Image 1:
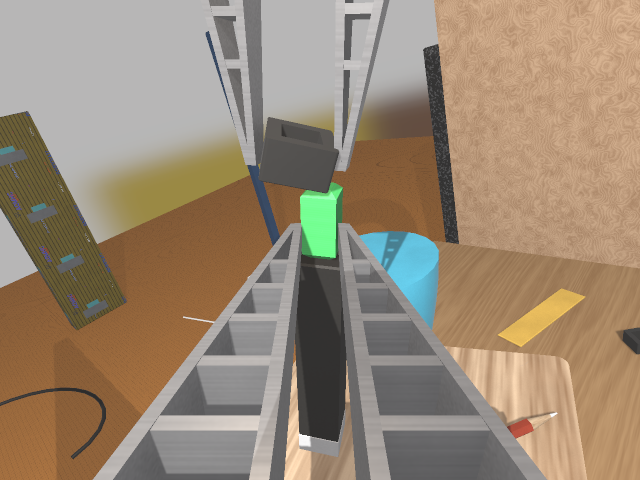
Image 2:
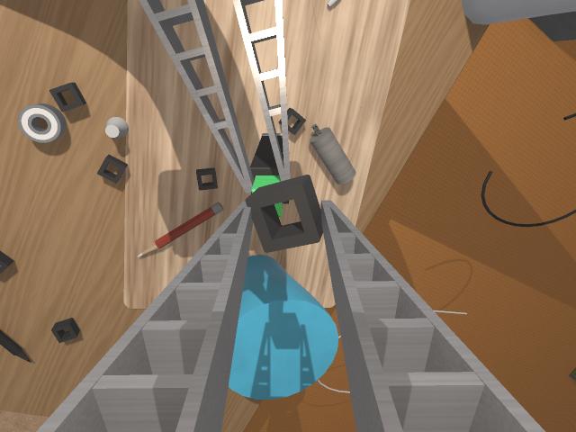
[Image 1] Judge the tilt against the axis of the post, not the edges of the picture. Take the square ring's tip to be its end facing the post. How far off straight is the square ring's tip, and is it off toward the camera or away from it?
4°, away from the camera
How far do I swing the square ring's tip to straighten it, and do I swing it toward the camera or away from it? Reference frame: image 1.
4°, toward the camera
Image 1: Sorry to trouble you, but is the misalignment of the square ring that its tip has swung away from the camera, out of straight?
Yes
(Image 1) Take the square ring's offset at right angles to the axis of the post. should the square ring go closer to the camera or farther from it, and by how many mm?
closer to the camera, 2 mm
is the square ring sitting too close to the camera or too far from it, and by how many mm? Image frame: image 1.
too far from the camera, 2 mm
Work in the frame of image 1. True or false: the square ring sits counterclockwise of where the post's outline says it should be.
True.
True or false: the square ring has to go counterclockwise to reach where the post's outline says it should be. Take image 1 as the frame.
False.
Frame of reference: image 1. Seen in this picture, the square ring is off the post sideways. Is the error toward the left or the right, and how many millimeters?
Toward the left, 8 mm
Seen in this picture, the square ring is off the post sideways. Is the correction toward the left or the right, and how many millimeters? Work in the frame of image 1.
Toward the right, 8 mm
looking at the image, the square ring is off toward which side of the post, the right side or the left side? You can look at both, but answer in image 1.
the left side
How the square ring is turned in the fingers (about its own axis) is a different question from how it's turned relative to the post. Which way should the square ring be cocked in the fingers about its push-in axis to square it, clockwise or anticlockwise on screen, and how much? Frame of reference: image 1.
clockwise, 18°
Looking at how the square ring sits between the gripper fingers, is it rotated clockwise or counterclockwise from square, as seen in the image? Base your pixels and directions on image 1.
Counterclockwise
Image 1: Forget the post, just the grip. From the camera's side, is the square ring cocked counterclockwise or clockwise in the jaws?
counterclockwise
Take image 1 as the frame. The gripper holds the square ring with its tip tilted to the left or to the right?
The tip is tilted to the left.
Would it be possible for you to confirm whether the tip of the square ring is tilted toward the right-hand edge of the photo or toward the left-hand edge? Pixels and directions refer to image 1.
It is tilted toward the left-hand edge.
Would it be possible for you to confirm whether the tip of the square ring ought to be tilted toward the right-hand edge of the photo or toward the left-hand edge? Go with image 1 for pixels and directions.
It ought to be tilted toward the right-hand edge.
